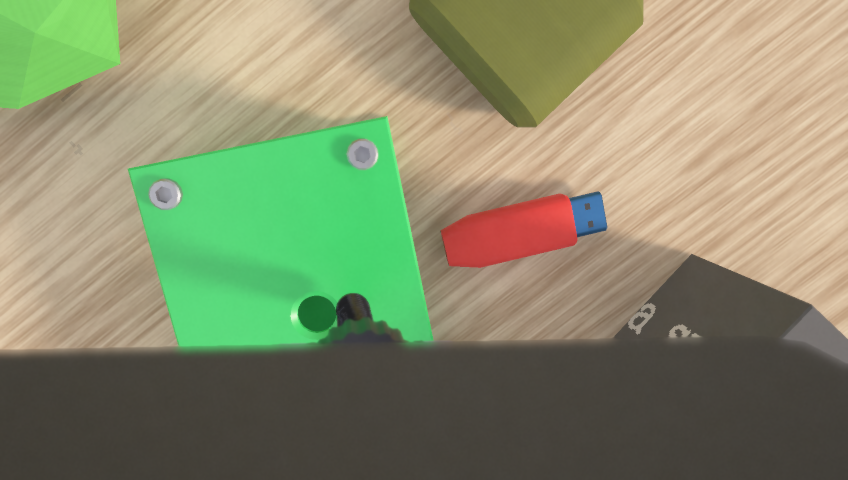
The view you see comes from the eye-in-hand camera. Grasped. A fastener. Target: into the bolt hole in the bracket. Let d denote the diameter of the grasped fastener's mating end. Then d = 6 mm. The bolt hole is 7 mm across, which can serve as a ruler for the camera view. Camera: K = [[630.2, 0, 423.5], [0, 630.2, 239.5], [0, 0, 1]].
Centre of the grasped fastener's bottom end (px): (352, 308)
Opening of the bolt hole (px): (316, 315)
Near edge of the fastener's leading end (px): (357, 292)
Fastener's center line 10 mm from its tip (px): (356, 330)
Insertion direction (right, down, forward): [-0.06, -0.18, 0.98]
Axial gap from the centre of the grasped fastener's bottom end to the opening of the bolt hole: 4.7 mm
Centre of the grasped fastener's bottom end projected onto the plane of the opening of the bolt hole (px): (354, 300)
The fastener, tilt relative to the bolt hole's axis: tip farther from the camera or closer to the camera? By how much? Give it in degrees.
1.9° closer
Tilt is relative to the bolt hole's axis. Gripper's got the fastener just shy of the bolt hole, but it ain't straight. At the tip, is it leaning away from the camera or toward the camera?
Toward
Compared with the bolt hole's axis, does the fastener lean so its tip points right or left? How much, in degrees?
7.3° left
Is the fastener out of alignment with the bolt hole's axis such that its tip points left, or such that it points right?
Left
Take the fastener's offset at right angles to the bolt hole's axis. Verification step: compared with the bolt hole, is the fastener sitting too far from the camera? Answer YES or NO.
NO
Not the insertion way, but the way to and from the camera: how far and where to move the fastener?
4.5 mm farther from the camera
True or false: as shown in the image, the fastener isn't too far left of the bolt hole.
True
